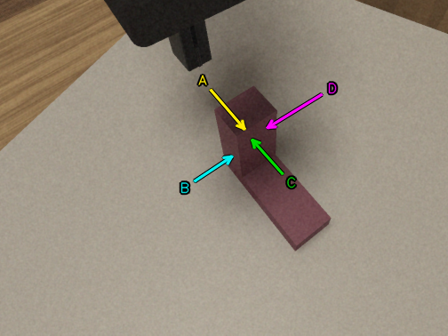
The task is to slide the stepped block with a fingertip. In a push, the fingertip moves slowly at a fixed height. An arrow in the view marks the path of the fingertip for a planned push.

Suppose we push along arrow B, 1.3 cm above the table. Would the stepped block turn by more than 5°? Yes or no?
Yes
